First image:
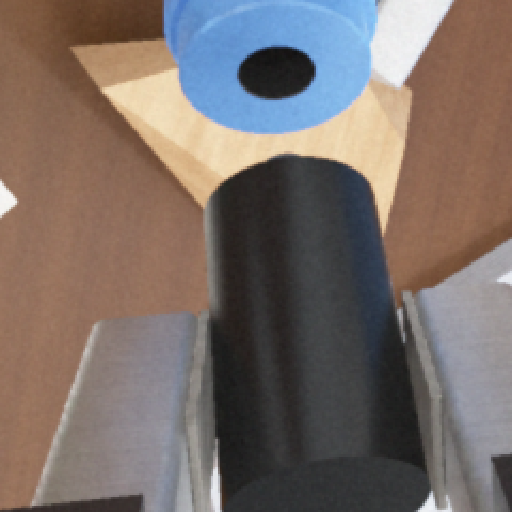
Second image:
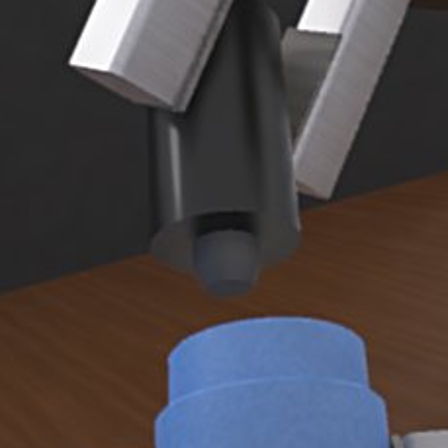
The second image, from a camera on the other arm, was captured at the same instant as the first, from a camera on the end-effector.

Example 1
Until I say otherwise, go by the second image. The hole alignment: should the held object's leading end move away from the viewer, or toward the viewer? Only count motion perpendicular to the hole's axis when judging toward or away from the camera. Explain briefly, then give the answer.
The second image: tip at [229, 288], hole at [266, 353]
The first image: tip at [285, 169], hole at [276, 73]
Let g be the gap along the axis, d the offset away from the second image's camera, and s the offset to the right in the second image
s ≈ -3.9 mm
In the second image it looks 8.0 mm out along the axis: 0.94 g - 0.34 d - 0.01 s = 8.0
In the first image it looks -0.1 mm across the axis (right is positive): -0.77 d - 0.63 s = -0.1
Solving: g = 9.7 mm, d = 3.3 mm
=> toward
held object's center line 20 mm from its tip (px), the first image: [305, 328]
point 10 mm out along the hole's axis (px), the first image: [283, 141]
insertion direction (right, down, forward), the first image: [-0.14, -0.70, 0.70]
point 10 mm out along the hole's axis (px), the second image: [261, 272]
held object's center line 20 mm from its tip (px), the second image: [219, 144]
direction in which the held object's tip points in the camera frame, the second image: [0.10, 0.89, -0.44]
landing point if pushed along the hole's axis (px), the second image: [232, 365]
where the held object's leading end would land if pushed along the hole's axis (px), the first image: [278, 104]
